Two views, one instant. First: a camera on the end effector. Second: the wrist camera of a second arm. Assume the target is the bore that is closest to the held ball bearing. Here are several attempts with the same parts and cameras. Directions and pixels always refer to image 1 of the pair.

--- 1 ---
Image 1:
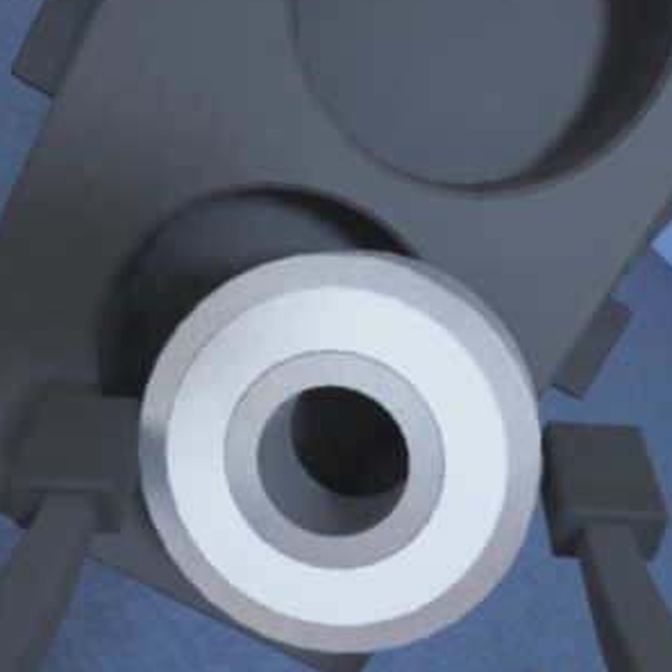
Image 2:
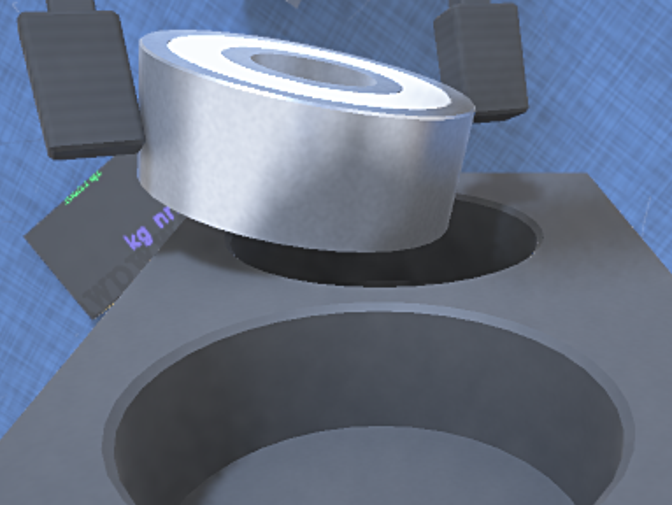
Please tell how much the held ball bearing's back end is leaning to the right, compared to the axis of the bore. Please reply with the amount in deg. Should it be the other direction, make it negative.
-10.2

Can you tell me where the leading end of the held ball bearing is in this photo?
(356, 431)

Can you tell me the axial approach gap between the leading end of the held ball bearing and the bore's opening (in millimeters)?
5 mm

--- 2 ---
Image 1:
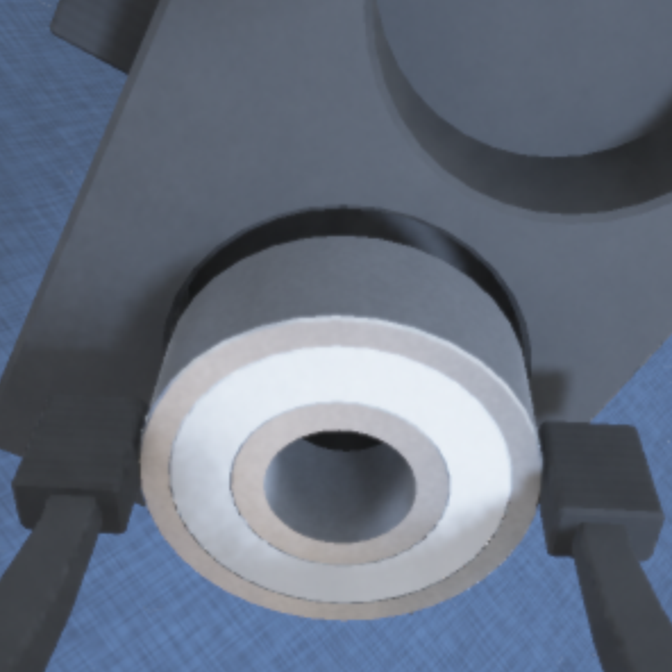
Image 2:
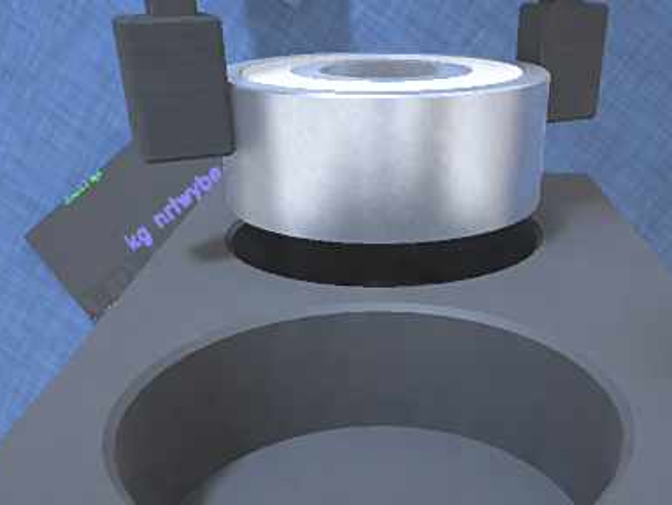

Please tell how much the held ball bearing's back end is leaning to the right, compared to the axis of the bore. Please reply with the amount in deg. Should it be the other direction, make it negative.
0.0

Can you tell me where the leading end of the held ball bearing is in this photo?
(344, 398)

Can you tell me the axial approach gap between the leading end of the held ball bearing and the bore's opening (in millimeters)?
5 mm

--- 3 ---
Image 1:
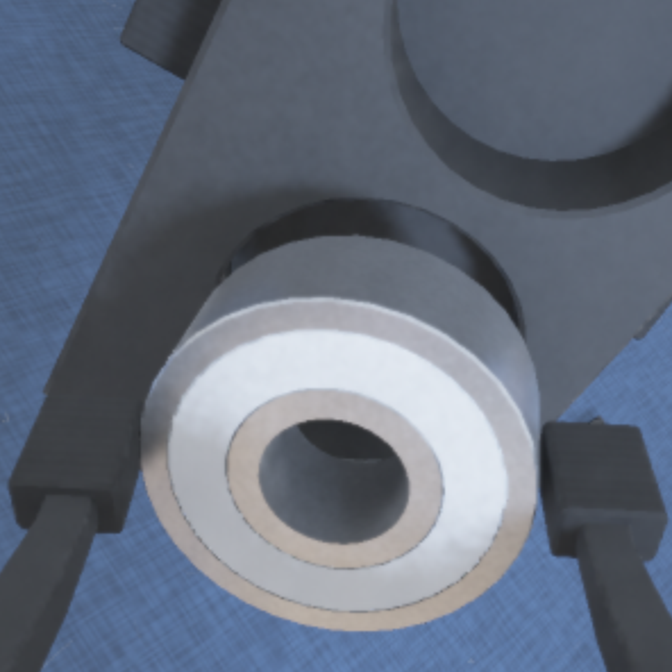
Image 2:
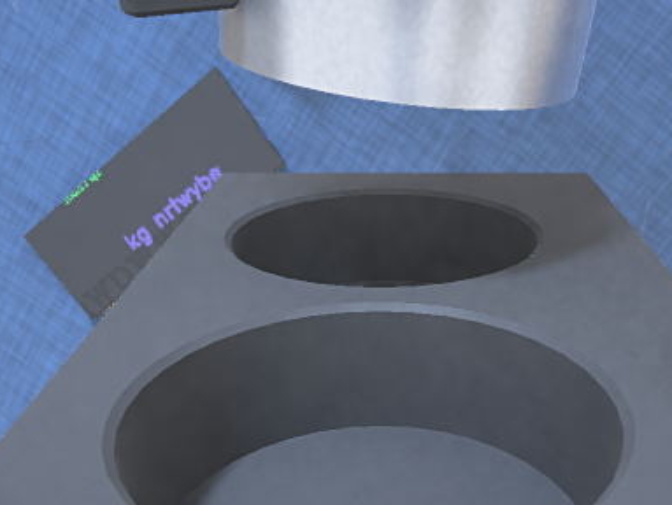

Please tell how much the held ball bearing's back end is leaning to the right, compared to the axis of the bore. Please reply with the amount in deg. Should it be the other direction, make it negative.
-4.7

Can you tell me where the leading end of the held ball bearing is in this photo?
(356, 406)

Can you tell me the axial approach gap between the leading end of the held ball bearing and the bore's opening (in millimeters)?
23 mm

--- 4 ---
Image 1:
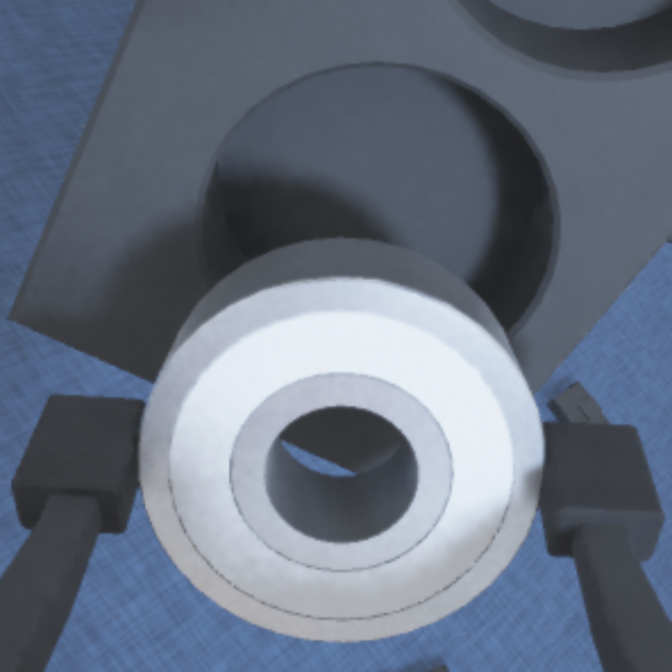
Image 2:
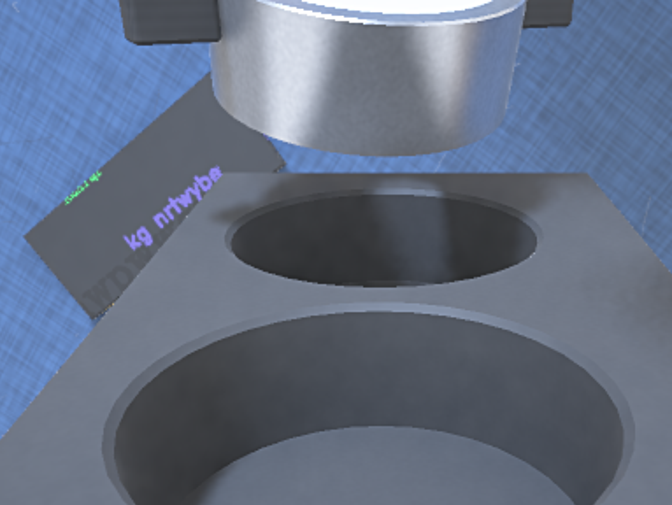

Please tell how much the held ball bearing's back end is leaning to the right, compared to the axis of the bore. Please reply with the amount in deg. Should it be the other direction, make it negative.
1.3

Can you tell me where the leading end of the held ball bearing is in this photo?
(342, 415)

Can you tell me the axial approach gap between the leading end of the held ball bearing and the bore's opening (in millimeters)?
17 mm

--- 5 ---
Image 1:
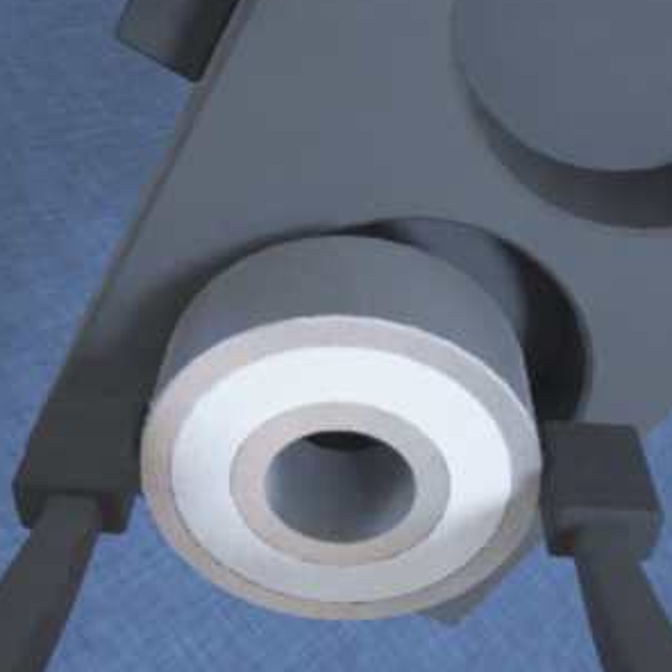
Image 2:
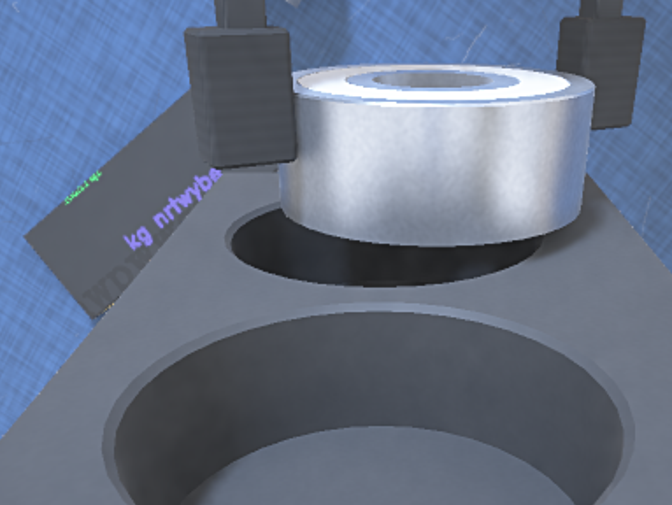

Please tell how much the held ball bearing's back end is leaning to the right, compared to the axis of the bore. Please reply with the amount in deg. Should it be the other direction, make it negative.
-0.5

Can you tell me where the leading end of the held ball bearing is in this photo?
(344, 398)

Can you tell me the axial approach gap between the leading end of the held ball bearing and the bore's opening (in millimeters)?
3 mm
